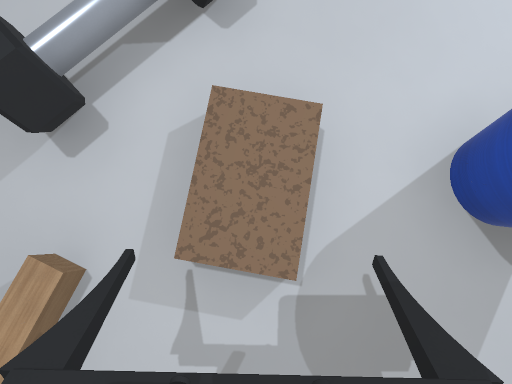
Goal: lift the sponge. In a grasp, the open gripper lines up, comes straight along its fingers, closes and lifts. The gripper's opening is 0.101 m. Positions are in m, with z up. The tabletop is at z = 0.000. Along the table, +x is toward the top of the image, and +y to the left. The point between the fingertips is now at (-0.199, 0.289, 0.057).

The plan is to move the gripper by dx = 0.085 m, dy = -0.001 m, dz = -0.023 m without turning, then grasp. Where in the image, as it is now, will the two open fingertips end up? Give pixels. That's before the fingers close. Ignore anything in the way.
(163, 93) and (348, 98)

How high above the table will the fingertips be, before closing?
0.034 m

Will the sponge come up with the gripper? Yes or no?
No

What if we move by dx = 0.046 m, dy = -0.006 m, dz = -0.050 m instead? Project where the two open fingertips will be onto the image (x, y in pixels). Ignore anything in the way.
(182, 173) and (346, 177)

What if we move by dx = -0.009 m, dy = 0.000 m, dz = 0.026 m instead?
(100, 283) and (406, 291)

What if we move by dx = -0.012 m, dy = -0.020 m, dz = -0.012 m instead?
(187, 279) and (407, 285)

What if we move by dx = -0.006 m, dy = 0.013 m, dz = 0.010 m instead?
(90, 269) and (351, 276)

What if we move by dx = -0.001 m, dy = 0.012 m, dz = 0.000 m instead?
(106, 256) and (345, 262)

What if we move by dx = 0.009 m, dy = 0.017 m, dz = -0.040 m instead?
(133, 234) and (313, 238)
